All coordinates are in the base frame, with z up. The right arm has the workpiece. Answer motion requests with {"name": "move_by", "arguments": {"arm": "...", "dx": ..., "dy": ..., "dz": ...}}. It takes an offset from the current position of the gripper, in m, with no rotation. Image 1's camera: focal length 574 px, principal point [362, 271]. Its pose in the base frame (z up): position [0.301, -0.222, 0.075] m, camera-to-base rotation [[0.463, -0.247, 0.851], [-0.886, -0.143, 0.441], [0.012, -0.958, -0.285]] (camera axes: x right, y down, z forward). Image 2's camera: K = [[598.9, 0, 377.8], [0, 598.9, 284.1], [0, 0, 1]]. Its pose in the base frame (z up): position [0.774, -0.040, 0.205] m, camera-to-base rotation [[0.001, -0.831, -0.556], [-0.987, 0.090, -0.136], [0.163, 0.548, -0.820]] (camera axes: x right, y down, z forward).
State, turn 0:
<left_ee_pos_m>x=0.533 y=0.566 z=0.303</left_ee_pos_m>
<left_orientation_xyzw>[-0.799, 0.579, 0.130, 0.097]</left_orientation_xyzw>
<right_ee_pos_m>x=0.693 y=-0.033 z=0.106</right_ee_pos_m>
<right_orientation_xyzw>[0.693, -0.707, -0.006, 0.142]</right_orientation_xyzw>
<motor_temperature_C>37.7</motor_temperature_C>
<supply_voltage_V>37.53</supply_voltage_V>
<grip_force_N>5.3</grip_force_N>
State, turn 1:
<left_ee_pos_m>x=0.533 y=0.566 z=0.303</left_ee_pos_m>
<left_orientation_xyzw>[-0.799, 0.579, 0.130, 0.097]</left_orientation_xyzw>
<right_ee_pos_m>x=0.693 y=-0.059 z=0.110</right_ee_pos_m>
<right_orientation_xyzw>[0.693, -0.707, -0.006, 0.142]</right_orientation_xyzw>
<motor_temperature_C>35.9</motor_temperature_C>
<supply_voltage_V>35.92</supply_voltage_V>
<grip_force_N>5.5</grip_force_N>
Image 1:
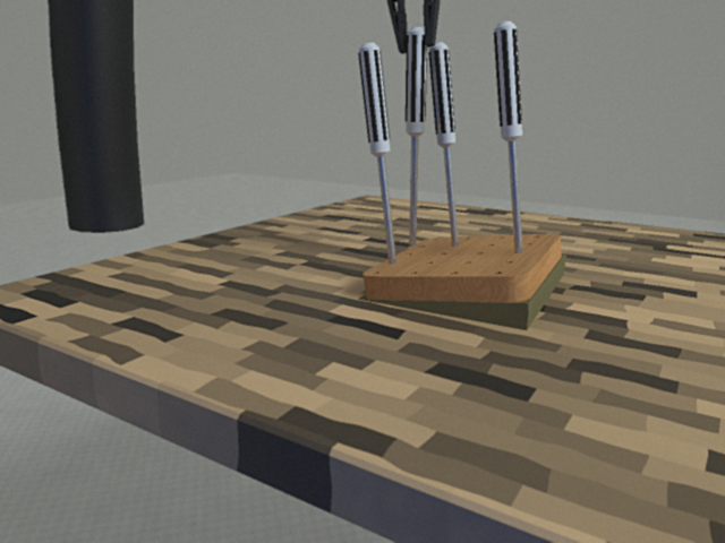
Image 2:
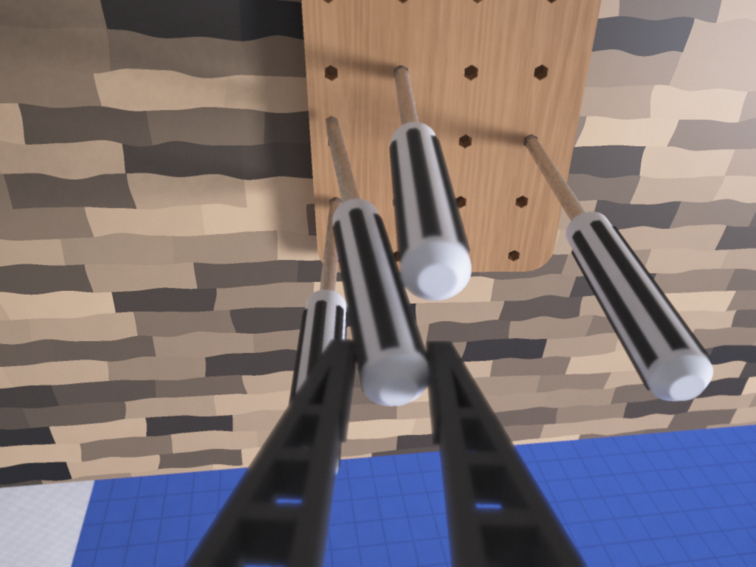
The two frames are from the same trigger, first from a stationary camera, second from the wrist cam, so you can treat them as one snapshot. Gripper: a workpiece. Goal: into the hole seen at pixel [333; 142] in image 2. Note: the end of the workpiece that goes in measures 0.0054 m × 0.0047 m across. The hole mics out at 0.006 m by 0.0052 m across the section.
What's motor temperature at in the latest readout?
35.9 C
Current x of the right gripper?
0.693
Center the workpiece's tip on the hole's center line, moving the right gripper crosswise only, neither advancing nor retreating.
{"name": "move_by", "arguments": {"arm": "right", "dx": -0.010, "dy": 0.000, "dz": 0.000}}
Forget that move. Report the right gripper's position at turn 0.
x=0.693 y=-0.033 z=0.106
